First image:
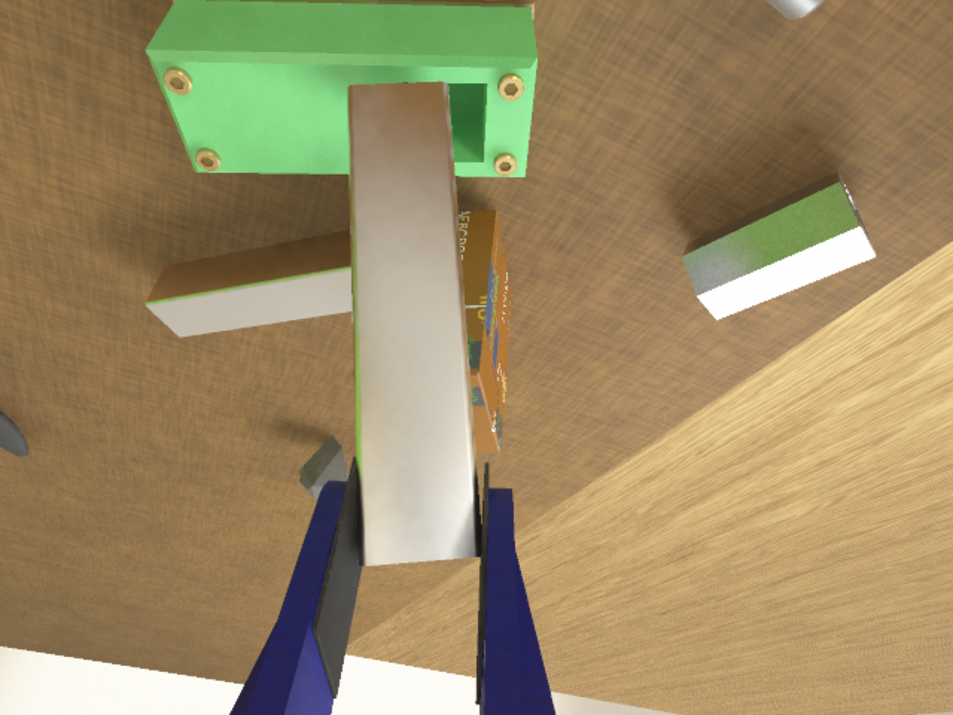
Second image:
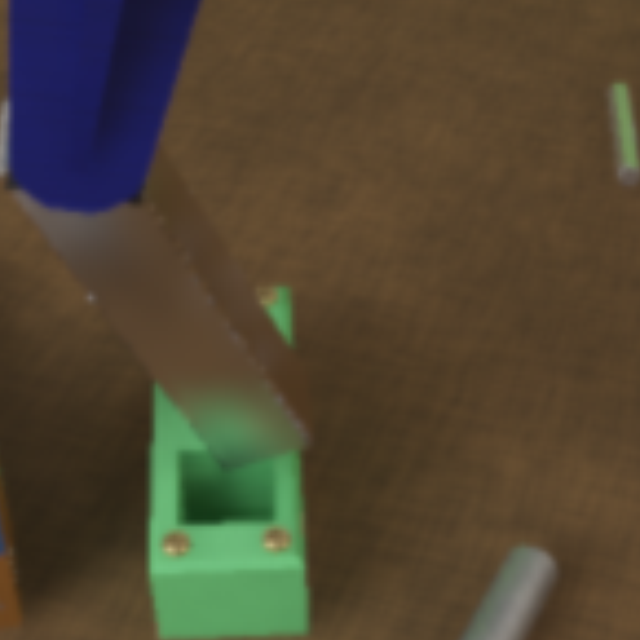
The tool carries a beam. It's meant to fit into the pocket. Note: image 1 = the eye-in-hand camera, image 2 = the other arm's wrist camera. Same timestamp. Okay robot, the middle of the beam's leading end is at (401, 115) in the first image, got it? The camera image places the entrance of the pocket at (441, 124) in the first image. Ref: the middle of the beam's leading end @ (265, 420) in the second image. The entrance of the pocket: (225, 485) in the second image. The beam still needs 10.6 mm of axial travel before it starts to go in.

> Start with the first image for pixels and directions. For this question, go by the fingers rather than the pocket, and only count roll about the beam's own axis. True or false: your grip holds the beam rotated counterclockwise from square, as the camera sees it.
False
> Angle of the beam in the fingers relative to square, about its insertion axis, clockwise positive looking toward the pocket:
+2°
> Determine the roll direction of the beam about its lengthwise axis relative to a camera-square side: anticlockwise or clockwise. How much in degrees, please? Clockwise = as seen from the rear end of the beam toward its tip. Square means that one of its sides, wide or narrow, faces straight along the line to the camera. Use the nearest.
anticlockwise, 3°
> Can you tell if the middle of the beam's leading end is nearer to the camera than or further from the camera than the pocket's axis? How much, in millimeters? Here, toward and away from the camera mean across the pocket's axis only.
nearer, 7.8 mm
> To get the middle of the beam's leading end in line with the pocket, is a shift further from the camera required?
yes
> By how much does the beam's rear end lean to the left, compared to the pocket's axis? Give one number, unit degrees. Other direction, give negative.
-7
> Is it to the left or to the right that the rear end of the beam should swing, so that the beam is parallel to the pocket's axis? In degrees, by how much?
left, 7°
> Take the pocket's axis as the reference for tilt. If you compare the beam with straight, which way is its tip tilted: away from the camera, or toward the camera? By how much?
Toward the camera, 21 degrees
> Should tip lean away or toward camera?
away
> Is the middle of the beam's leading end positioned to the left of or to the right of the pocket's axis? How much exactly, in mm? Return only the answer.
left, 9.0 mm
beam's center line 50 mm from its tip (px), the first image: (412, 343)
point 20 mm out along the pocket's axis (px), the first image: (439, 179)
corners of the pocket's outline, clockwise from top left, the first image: (394, 82), (487, 83), (484, 162), (401, 161)
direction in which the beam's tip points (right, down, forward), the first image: [-0.08, -0.96, 0.26]
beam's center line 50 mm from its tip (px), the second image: (156, 264)
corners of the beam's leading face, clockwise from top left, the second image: (220, 396), (307, 369), (314, 445), (222, 472)
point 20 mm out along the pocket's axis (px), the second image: (220, 419)
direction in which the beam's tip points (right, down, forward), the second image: [0.37, 0.49, 0.79]
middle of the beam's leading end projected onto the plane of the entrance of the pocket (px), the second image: (267, 454)
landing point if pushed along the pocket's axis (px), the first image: (404, 88)
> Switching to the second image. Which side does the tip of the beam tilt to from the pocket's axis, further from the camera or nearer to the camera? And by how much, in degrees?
further, 4°
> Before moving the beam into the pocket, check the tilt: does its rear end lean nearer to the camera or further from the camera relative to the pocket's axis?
nearer
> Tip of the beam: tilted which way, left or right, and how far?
22° to the right
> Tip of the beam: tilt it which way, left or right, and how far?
22° to the left
